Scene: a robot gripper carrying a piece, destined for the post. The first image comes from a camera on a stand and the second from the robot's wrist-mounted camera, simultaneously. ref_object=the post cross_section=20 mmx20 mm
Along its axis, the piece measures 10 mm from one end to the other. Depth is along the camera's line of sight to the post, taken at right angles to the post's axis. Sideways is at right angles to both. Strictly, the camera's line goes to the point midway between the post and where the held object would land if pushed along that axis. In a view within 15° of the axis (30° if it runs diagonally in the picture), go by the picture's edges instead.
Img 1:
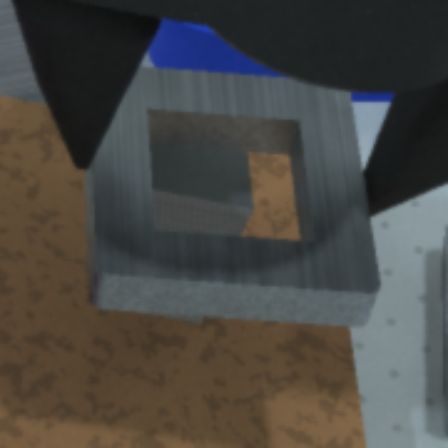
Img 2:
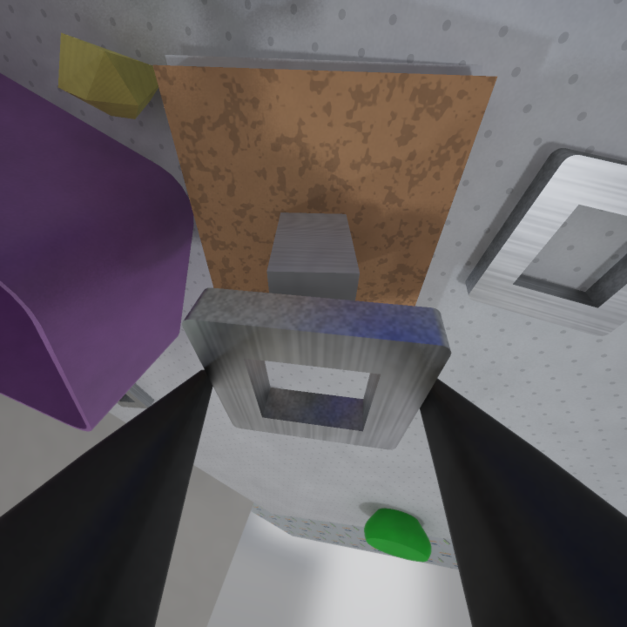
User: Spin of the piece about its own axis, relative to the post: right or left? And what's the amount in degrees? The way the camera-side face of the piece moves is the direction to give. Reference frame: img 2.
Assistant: left, 1°
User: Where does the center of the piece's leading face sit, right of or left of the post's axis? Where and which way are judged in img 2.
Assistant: right
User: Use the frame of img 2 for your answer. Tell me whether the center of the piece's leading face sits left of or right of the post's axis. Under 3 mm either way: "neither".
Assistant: neither
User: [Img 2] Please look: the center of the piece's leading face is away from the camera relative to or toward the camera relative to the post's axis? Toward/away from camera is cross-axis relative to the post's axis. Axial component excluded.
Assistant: away
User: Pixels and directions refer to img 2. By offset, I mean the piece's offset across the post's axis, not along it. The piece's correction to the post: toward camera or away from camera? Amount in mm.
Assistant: Toward camera, 17 mm.
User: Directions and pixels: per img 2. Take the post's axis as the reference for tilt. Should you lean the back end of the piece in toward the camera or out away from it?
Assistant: toward
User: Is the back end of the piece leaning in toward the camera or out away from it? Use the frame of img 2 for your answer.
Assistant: away
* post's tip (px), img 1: [199, 160]
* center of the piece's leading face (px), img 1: [219, 208]
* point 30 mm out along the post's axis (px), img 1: [249, 46]
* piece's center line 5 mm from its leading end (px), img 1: [224, 190]
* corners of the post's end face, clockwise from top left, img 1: [146, 113], [246, 132], [253, 209], [150, 189]
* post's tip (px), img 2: [312, 307]
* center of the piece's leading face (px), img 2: [316, 366]
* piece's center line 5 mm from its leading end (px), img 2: [313, 382]
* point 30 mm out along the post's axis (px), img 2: [311, 431]
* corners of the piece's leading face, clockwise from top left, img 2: [200, 285], [444, 307], [392, 419], [243, 399]
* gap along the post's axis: 5 mm
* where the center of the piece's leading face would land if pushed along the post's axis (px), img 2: [316, 352]
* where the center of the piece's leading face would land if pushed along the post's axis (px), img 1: [211, 226]
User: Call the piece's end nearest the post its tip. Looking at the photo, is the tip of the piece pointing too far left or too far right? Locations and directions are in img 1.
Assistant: It's pointing too far right.
